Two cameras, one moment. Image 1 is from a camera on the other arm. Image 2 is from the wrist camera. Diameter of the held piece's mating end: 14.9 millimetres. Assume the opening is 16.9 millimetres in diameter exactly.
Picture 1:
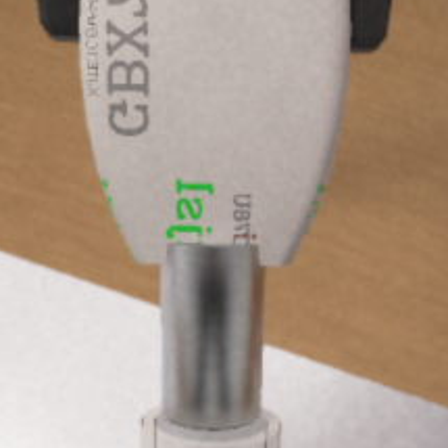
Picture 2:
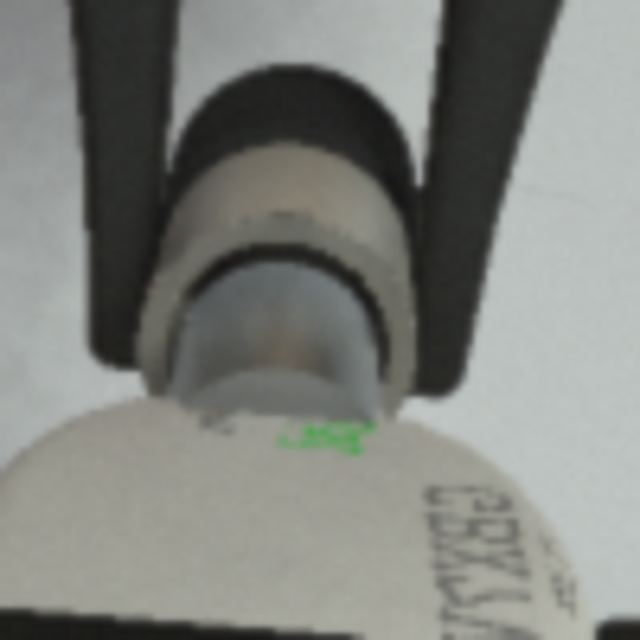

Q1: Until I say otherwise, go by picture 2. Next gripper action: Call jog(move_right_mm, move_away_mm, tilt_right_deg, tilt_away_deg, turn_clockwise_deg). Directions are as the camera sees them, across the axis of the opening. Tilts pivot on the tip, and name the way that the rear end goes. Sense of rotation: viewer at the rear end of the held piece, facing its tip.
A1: jog(0.0, 0.0, -1, 0, 0)

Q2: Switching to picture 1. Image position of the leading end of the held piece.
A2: (211, 413)

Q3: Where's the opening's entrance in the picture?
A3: (211, 420)

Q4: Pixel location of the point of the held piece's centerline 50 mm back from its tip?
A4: (215, 54)

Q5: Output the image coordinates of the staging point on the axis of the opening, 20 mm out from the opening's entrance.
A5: (215, 288)

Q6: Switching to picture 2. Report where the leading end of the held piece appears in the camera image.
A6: (277, 355)

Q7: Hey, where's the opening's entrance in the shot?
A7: (277, 350)

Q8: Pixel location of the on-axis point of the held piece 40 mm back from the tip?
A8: (268, 566)

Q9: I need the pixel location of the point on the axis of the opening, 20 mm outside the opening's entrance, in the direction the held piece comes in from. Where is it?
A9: (268, 442)

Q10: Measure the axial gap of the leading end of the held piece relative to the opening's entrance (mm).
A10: 1.1 mm

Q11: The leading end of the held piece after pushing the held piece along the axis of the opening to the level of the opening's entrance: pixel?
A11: (278, 350)

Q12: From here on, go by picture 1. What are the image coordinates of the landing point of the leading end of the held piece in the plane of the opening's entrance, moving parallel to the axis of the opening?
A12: (211, 420)
